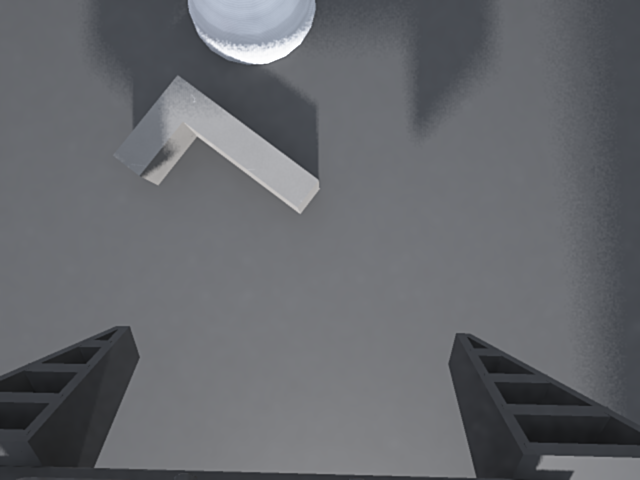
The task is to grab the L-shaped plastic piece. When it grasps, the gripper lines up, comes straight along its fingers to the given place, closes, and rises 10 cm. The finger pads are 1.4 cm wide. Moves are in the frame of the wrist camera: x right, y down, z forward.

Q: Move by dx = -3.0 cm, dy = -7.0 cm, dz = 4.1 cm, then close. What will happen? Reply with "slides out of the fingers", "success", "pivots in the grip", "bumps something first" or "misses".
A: success
